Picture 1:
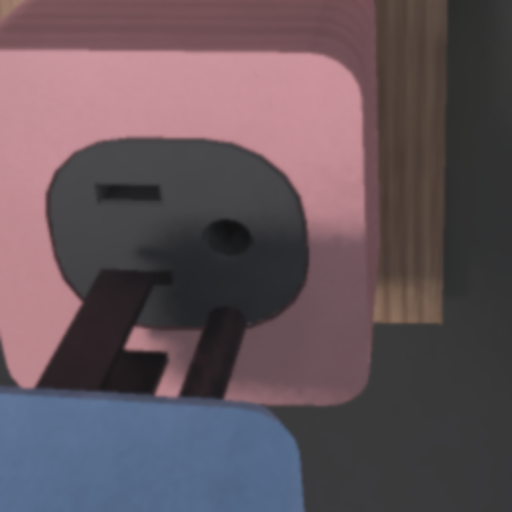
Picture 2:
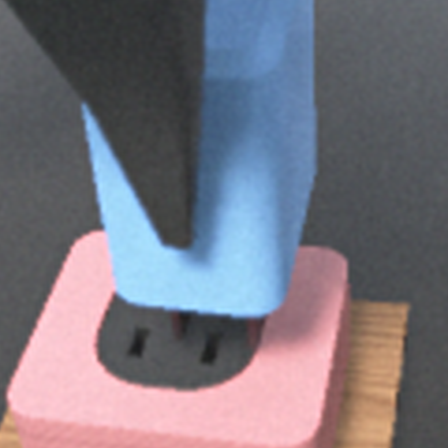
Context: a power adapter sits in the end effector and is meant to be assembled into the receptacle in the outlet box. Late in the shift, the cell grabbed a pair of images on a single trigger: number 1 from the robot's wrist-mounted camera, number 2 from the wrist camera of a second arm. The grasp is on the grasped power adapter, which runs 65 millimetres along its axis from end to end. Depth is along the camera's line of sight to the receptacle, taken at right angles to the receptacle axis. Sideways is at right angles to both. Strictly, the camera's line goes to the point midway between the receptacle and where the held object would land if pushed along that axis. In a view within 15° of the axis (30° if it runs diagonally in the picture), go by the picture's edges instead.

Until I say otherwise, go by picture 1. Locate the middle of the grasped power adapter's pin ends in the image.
[179, 315]
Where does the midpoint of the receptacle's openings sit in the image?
[178, 239]
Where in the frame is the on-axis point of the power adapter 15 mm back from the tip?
[127, 441]
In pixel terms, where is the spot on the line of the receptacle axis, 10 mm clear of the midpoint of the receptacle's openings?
[149, 307]
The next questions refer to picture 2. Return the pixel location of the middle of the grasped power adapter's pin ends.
[226, 310]
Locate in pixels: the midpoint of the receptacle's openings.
[181, 322]
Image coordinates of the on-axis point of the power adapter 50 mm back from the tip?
[205, 66]
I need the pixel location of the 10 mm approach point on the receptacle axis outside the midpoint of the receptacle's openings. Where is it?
[175, 280]
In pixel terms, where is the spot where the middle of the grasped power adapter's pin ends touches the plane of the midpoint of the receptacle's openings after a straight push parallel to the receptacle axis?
[227, 325]
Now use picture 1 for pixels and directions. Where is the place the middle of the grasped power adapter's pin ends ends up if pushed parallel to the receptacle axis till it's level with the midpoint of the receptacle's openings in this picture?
[188, 291]
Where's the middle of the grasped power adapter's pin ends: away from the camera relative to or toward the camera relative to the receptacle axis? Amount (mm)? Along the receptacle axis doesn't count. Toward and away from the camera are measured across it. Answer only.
away, 7.2 mm
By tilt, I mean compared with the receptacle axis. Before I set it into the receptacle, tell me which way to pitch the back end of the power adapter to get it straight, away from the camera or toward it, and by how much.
Toward the camera by 3°
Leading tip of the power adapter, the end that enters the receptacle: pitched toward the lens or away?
Toward the lens
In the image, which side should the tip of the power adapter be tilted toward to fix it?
Left
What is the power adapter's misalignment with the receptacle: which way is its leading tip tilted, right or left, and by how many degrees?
Right, 2 degrees
